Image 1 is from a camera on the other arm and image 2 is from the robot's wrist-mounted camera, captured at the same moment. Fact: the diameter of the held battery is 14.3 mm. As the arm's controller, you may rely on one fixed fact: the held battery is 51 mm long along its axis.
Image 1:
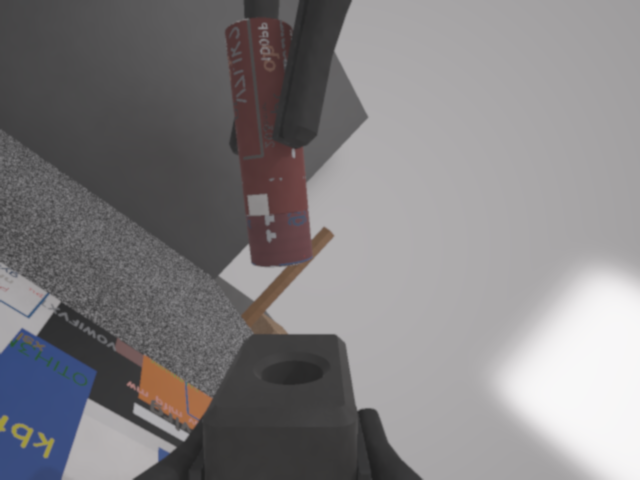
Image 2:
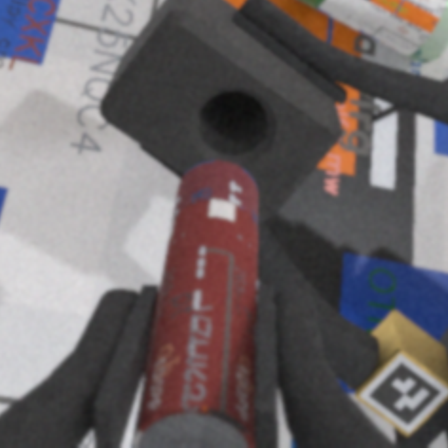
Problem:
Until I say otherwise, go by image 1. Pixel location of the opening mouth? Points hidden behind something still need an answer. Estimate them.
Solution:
(292, 366)
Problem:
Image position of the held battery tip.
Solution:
(282, 261)
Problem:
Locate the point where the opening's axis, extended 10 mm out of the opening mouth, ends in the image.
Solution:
(291, 326)
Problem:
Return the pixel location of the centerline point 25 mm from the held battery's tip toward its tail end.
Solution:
(271, 151)
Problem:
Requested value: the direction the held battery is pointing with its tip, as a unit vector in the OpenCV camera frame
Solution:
[0.08, 0.98, 0.16]
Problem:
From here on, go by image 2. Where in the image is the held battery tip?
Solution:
(217, 194)
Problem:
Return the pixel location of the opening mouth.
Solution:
(232, 127)
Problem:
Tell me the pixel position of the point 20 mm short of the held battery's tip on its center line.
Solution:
(210, 272)
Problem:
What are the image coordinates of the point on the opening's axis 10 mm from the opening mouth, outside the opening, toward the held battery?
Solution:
(232, 149)
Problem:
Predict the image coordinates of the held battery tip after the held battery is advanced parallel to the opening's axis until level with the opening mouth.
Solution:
(222, 131)
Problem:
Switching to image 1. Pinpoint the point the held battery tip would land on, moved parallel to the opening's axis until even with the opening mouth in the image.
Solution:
(283, 364)
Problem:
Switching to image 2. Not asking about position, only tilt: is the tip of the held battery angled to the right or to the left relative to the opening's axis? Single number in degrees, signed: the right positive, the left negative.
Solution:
0.8
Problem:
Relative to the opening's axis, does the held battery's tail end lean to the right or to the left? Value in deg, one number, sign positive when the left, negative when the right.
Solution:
0.8
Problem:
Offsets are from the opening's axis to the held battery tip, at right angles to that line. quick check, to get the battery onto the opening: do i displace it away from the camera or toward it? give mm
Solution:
toward the camera, 1 mm
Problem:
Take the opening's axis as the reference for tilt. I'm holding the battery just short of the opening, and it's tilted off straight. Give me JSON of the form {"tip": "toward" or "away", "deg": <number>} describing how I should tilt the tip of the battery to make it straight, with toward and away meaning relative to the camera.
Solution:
{"tip": "away", "deg": 5.2}
